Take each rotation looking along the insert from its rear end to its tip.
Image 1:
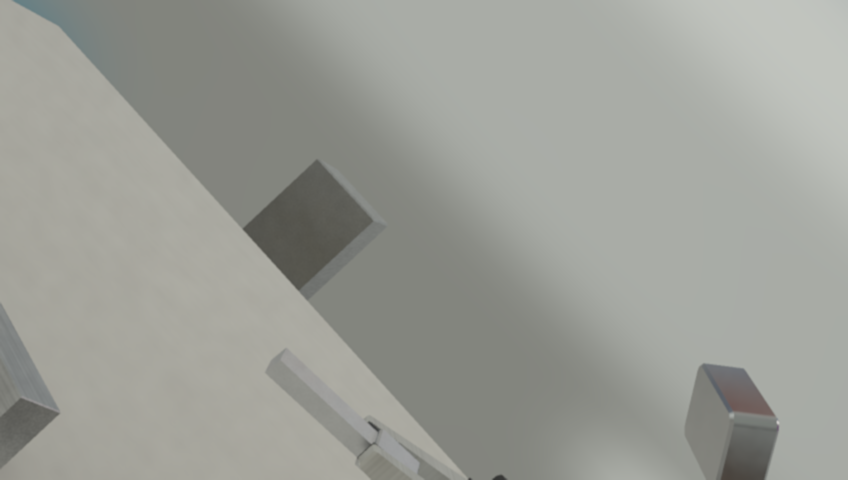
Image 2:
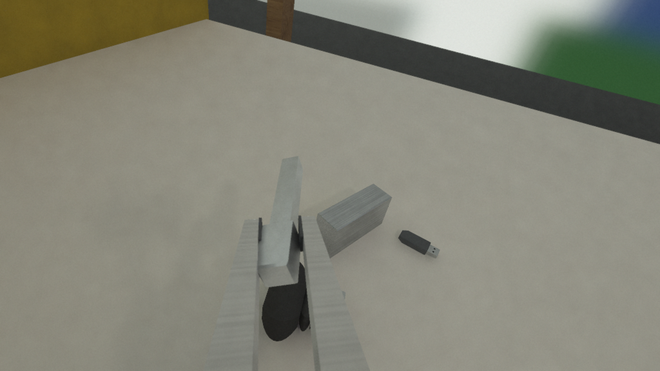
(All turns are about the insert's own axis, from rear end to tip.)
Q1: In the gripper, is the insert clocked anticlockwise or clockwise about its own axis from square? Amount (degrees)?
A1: 16° anticlockwise
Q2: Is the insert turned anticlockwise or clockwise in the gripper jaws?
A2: anticlockwise
